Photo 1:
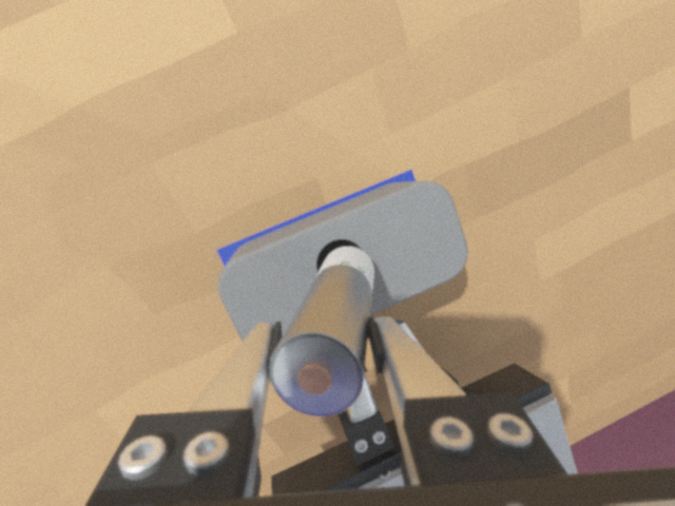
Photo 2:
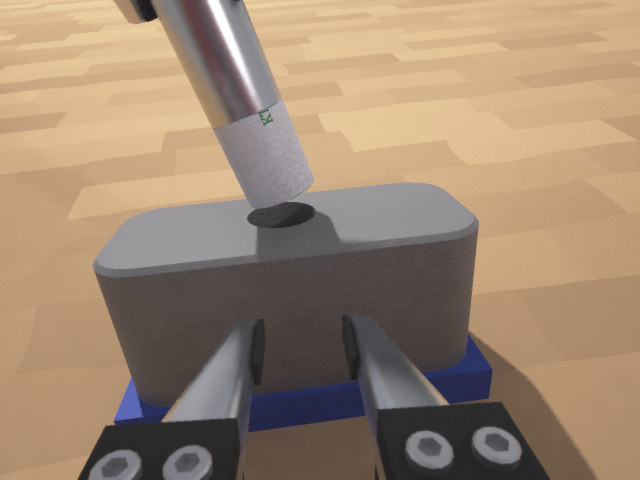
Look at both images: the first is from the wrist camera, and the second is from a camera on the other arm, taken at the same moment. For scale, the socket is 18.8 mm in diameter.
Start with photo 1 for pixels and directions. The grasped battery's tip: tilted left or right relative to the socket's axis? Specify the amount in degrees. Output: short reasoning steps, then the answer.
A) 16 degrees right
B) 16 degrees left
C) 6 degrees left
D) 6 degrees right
Tip at (348, 271)
50 mm back along its center line: (327, 338)
If it were straight, that would be at (387, 318)
The difference has a component of 58.5 px left
At about 4.34 px/mm, that's 58.5 / 4.34 = 13.5 mm
Its rear end leans asin(13.5 / 50) = 16° that way, so its tip points right
Answer: A

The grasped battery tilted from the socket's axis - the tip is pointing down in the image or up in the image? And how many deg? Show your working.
Tip at (348, 271)
50 mm back along its center line: (327, 338)
If it were straight, that would be at (387, 318)
The difference has a component of 20.0 px down in the image
At about 4.19 px/mm, that's 20.0 / 4.19 = 4.8 mm
Its rear end leans asin(4.8 / 50) = 6° that way, so its tip points up in the image
Answer: 6 degrees up
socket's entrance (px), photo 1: (341, 264)
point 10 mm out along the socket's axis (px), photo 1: (345, 269)
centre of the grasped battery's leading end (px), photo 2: (282, 192)
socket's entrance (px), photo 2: (281, 214)
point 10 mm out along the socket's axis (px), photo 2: (277, 178)
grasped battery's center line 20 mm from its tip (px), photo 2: (249, 119)
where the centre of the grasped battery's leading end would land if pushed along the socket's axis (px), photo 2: (285, 216)
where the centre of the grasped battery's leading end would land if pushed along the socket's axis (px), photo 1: (345, 267)

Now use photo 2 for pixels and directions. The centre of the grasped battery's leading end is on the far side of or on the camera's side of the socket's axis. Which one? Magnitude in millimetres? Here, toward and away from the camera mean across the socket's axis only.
1.7 mm to the camera's side

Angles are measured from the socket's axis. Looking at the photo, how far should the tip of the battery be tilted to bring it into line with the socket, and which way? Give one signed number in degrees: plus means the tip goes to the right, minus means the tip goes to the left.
-17°

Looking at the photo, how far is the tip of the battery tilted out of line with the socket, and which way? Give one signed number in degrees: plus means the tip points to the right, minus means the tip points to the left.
17°
